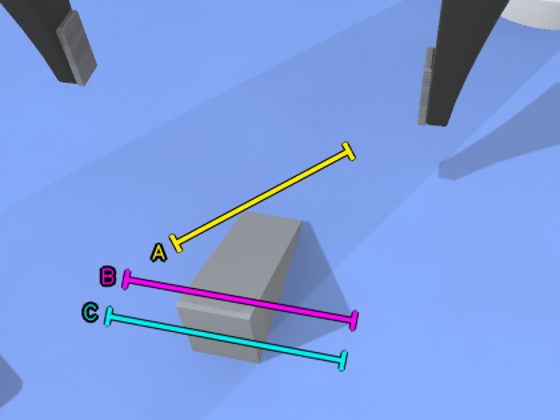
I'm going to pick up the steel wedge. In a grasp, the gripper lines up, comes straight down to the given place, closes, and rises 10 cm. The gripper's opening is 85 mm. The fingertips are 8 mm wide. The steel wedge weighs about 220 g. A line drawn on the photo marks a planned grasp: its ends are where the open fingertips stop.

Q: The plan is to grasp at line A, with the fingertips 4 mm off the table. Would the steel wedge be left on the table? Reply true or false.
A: true
